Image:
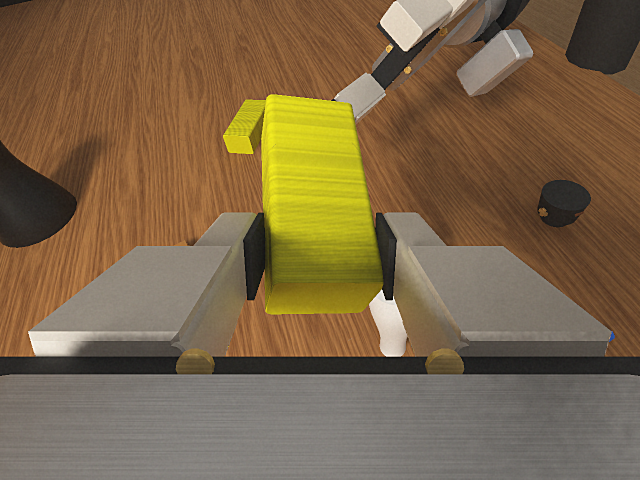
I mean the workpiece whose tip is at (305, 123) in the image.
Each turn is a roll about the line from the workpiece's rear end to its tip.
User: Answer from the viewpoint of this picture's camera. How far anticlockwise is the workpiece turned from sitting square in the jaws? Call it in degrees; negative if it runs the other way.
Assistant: -12.3
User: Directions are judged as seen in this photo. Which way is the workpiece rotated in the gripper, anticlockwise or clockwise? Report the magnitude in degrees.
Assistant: clockwise, 12.3°
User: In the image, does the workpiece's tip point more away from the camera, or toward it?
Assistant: away
